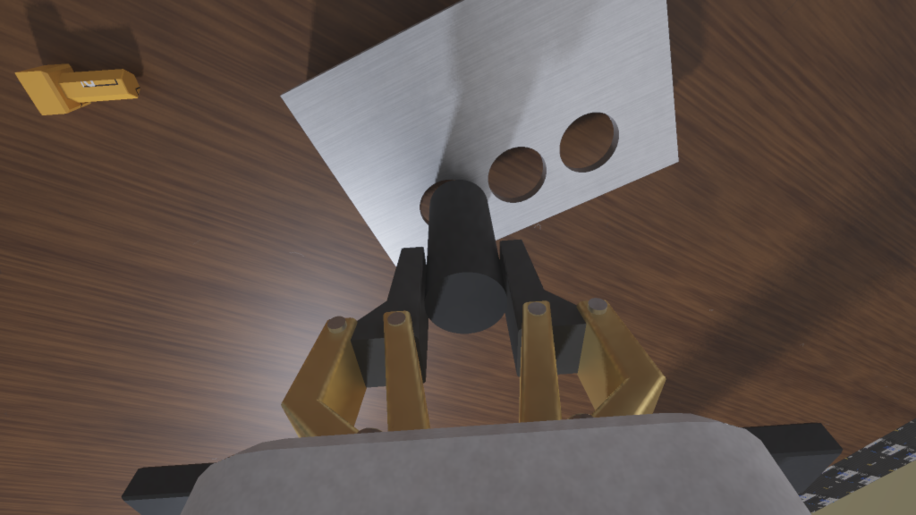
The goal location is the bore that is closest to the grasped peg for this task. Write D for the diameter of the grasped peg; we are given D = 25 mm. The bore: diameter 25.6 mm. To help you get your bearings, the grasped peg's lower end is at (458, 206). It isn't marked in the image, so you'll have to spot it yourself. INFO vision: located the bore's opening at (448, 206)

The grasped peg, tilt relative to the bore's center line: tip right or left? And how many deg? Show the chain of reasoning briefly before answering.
Tip at (458, 206)
50 mm back along its center line: (464, 280)
If it were straight, that would be at (480, 278)
The difference has a component of 15.8 px left
At about 3.07 px/mm, that's 15.8 / 3.07 = 5.1 mm
Its back end leans asin(5.1 / 50) = 6° that way, so its tip points right
Answer: Right, 6°
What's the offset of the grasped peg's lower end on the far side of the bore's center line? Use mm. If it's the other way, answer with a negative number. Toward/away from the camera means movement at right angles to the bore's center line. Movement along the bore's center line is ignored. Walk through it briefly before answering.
Tip at (458, 206), bore at (448, 206)
Gap along the axis ≈ 3.2 mm
Pushed straight in, it lands at (457, 203)
Its miss has a component of 1.0 px towards the camera
Scale that way ≈ 2.03 px/mm
Offset = 1.0 / 2.03 = 0.5 mm
Answer: -0.5
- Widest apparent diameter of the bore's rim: 59 px
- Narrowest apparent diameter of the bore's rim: 52 px
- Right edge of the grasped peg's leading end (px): (487, 200)
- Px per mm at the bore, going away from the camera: 2.0
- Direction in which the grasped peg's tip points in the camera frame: [-0.03, -0.58, 0.81]
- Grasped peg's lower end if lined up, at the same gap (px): (449, 210)
